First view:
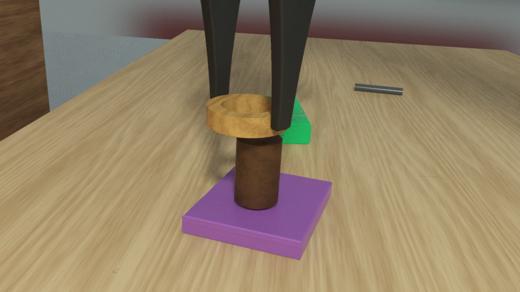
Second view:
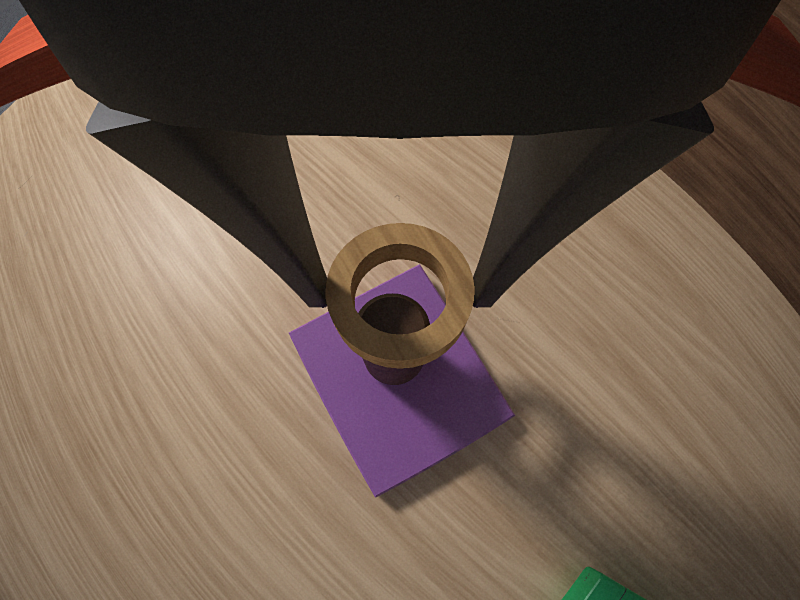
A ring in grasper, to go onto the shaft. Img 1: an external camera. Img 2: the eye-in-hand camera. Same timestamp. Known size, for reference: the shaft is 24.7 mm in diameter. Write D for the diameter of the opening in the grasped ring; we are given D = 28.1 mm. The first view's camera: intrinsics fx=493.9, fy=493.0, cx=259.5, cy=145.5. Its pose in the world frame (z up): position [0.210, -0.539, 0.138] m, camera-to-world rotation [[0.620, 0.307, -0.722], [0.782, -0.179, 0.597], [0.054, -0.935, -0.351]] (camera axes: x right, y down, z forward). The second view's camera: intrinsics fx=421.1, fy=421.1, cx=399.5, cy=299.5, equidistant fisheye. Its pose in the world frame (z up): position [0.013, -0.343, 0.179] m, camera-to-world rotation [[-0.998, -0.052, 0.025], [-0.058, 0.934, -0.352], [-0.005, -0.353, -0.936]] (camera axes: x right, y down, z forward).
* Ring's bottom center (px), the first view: [247, 124]
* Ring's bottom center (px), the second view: [400, 300]
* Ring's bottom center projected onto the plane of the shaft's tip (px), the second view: [400, 307]
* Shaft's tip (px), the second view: [391, 327]
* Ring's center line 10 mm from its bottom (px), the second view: [399, 287]
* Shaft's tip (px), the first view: [259, 134]
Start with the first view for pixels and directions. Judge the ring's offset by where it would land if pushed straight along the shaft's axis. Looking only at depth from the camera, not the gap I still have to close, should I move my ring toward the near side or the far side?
Toward the far side.
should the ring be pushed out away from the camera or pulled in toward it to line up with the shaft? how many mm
pushed out away from the camera, 2.5 mm
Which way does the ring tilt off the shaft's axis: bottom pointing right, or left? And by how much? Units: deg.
0°
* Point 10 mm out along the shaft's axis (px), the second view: [391, 317]
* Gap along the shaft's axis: 6.2 mm
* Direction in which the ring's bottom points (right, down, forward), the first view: [-0.05, 0.93, 0.37]
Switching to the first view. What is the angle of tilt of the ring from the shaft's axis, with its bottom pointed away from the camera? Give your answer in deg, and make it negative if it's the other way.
+1
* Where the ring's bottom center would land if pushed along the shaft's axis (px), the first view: [246, 135]
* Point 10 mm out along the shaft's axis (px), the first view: [260, 116]
